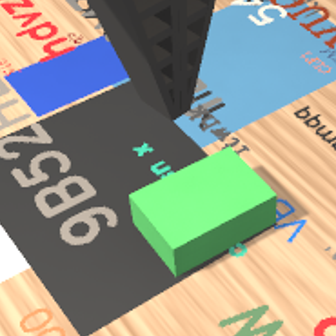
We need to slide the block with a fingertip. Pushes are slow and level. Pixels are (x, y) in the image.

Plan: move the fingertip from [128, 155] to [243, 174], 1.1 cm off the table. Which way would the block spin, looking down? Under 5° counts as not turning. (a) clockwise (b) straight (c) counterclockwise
a
